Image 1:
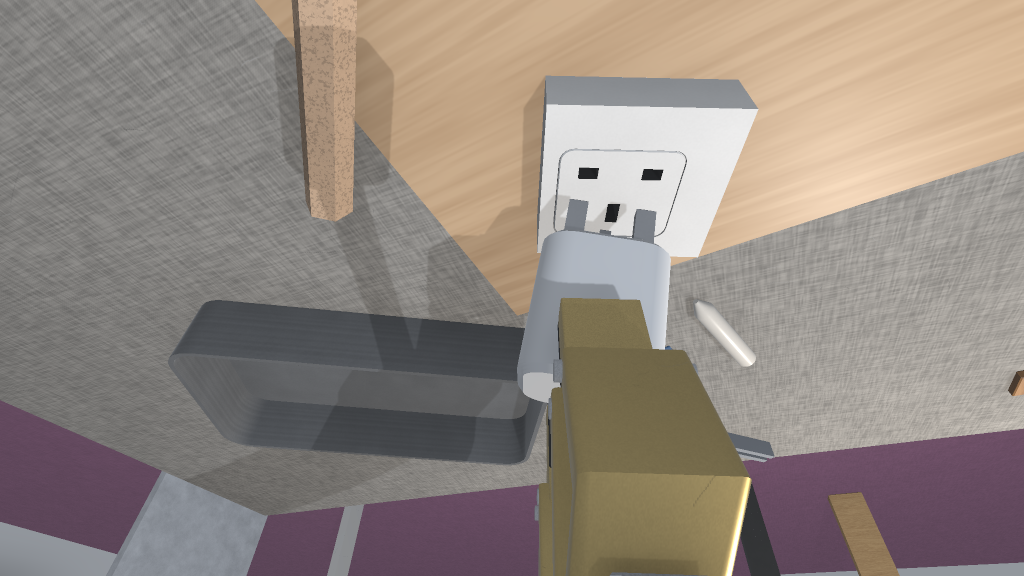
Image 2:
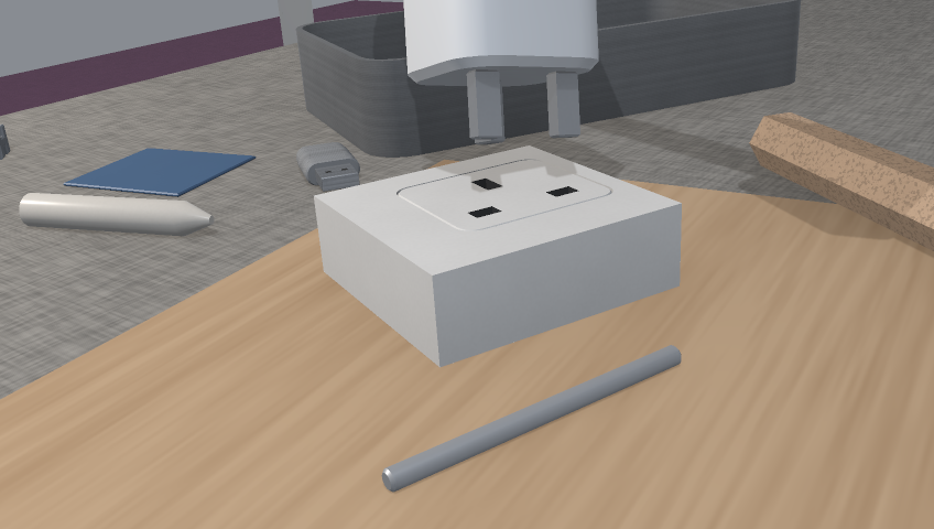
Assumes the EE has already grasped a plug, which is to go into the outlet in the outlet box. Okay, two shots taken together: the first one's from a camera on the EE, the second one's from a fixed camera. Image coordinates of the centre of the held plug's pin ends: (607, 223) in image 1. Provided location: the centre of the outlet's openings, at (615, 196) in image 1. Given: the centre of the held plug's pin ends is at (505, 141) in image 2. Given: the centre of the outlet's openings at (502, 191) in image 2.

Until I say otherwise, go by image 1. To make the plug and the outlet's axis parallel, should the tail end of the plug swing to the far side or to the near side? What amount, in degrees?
13.0° to the near side
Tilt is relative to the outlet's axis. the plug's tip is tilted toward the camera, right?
yes
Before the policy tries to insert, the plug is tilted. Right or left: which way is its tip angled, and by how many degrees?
Right, 14.3 degrees
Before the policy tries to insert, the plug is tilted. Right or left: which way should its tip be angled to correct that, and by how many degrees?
Left, 14.3 degrees
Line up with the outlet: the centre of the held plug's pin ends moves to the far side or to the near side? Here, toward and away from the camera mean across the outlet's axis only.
near side
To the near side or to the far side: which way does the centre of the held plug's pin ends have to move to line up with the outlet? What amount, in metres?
0.0023 m to the near side
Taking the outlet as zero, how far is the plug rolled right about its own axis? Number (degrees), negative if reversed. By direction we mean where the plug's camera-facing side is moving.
0.0
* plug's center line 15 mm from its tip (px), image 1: (602, 260)
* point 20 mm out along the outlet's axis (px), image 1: (622, 233)
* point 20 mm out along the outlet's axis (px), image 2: (498, 111)
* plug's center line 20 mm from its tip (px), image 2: (501, 58)
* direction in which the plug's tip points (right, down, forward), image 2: [0.05, 1.00, 0.07]
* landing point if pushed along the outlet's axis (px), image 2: (507, 184)
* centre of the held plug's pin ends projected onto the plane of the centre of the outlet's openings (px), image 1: (604, 204)
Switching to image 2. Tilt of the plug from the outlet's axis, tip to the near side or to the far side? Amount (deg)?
19.3° to the near side
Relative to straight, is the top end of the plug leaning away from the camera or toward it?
It leans 19.3 degrees away from the camera.
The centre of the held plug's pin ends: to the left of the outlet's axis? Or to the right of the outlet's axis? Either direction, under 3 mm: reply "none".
none
